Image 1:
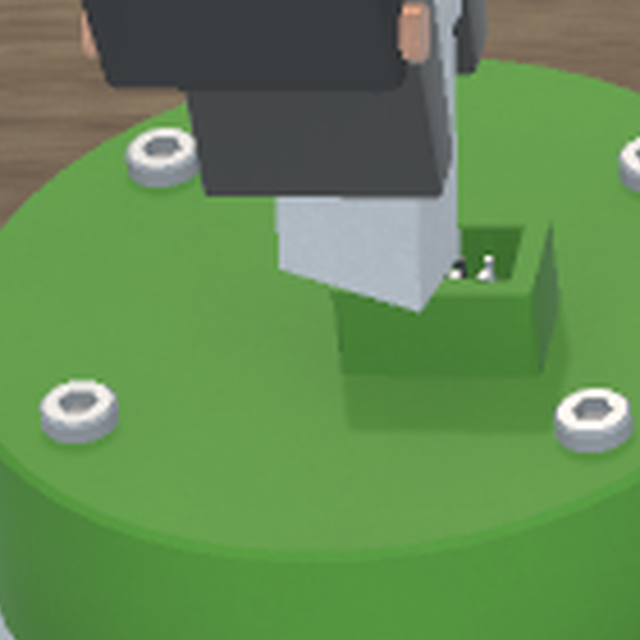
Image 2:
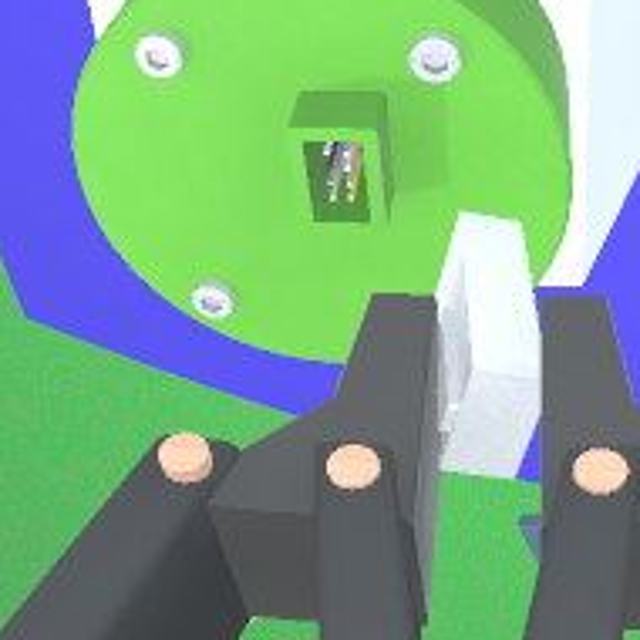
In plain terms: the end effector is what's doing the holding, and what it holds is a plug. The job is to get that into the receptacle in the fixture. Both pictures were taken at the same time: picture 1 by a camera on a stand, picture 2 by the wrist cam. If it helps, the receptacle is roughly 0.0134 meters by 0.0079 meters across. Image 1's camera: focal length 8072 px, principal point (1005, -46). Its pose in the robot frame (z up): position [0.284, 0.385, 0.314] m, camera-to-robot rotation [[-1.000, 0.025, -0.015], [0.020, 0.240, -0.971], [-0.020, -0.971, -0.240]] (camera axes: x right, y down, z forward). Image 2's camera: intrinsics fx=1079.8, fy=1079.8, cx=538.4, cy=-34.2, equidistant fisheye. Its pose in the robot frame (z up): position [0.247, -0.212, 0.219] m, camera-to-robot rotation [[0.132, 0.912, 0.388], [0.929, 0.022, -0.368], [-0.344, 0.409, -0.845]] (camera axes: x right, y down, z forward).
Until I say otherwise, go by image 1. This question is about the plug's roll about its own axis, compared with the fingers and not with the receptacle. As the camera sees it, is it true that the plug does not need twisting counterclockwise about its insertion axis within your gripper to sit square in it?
No
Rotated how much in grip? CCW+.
-16°
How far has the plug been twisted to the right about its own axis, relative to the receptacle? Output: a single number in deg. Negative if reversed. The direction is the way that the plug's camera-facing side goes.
-16
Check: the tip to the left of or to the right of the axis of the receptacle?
Left
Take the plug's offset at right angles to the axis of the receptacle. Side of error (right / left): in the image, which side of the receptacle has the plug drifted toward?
Left
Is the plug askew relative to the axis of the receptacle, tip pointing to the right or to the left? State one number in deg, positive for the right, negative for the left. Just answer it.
-4
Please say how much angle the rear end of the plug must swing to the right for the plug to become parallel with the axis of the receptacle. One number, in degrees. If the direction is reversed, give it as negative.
-4
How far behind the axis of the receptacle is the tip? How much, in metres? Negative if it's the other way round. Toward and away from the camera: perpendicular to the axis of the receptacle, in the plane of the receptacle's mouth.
-0.0180
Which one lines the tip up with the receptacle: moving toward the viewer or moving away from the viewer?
Away
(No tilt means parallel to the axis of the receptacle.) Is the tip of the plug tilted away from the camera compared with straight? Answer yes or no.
yes
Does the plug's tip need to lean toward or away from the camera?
It needs to lean toward the camera.
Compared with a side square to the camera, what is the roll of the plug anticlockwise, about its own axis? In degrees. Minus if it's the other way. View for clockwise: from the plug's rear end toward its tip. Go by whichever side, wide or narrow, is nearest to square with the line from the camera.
-27
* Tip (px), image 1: (369, 265)
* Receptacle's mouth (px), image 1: (441, 252)
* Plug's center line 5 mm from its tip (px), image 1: (367, 221)
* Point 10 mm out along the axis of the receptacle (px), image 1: (429, 157)
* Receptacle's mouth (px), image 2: (337, 183)
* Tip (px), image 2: (477, 258)
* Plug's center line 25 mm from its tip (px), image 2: (491, 397)
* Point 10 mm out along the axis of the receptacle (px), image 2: (325, 231)
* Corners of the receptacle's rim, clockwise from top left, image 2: (302, 141), (362, 142), (371, 223), (313, 221)
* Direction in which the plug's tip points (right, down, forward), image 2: [-0.11, -0.34, 0.93]
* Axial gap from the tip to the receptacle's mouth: 0.0125 m
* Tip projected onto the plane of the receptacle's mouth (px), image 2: (481, 195)
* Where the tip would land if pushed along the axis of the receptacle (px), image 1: (384, 384)
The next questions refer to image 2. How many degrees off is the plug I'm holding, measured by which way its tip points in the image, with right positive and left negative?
-5°
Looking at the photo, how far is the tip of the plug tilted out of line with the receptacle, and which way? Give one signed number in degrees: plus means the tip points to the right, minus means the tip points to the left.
-5°
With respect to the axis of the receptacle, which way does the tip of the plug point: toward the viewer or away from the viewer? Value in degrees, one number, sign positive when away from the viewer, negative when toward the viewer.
7
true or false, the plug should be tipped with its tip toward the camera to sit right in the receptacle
true
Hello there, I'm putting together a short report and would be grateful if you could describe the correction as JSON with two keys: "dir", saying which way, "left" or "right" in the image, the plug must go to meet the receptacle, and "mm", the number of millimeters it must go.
{"dir": "left", "mm": 18.9}
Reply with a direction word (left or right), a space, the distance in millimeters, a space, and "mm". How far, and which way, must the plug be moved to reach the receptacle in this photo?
left 18.9 mm
